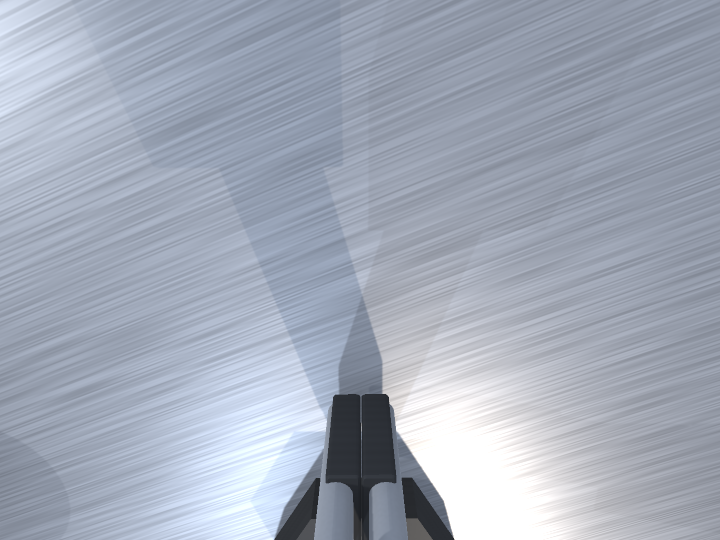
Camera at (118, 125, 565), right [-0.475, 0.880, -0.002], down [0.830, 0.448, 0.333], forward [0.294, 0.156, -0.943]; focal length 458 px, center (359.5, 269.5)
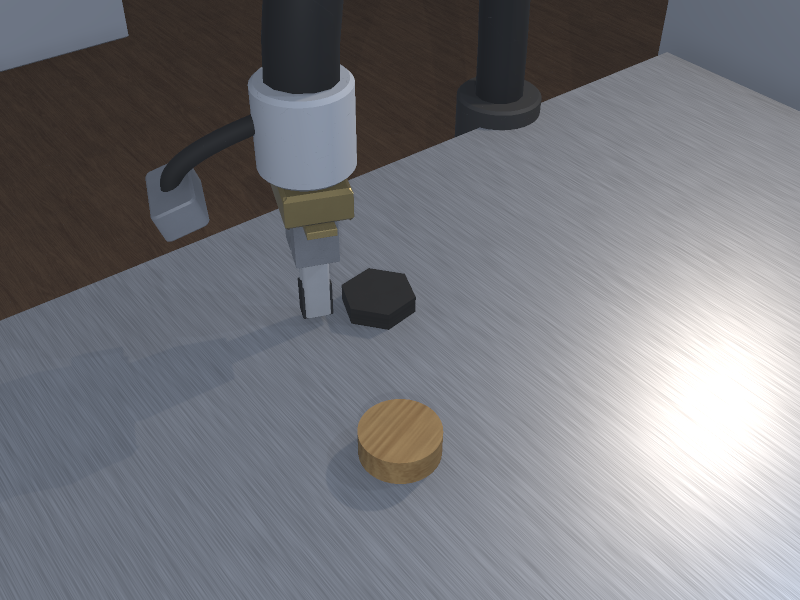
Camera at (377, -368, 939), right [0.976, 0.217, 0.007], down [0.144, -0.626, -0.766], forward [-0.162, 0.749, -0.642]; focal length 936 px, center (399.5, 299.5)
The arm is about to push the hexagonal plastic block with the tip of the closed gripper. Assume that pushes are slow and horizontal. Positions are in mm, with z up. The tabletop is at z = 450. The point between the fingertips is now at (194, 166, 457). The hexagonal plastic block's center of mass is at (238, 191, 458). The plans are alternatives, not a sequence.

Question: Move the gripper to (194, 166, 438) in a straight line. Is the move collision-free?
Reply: No.

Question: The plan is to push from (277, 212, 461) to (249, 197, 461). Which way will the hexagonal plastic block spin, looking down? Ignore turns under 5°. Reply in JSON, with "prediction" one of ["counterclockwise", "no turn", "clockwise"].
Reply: {"prediction": "no turn"}

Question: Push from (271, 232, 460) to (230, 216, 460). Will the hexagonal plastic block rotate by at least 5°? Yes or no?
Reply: Yes

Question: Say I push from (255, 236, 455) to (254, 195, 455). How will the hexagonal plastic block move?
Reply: It slides, and turns clockwise by about 30° (seen from above).

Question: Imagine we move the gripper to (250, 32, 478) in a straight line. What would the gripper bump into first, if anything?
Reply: Nothing

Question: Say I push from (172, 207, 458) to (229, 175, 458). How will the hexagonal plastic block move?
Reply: It slides, and turns counterclockwise by about 40° (seen from above).

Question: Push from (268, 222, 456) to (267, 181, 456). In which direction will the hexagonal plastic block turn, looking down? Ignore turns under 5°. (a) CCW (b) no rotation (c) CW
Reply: c

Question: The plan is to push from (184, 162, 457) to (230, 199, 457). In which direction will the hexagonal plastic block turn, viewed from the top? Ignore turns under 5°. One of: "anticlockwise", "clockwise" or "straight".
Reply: clockwise

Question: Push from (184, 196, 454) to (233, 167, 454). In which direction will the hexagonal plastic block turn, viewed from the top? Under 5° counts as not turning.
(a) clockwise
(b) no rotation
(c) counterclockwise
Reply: c

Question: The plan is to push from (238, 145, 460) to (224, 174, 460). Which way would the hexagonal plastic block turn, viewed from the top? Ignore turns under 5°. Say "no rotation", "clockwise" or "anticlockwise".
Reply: clockwise

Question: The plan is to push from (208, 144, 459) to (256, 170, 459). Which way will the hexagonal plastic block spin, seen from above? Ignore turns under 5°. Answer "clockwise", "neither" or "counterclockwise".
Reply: counterclockwise

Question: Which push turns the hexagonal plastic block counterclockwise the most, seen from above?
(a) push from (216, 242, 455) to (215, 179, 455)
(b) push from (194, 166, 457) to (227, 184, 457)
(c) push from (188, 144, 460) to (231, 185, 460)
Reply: (a)

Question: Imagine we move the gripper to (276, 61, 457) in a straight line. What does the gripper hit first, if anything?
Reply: The wooden cylinder
